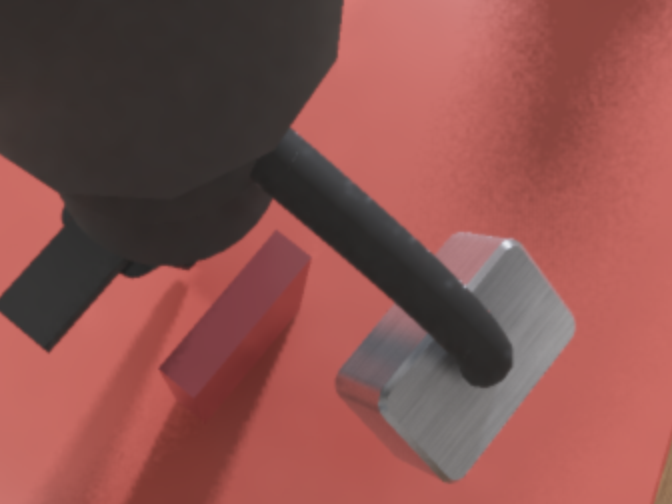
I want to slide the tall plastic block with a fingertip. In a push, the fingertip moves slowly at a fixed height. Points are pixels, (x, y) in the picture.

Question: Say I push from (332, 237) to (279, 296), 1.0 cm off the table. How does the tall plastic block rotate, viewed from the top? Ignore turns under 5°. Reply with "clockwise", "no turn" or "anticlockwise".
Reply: no turn
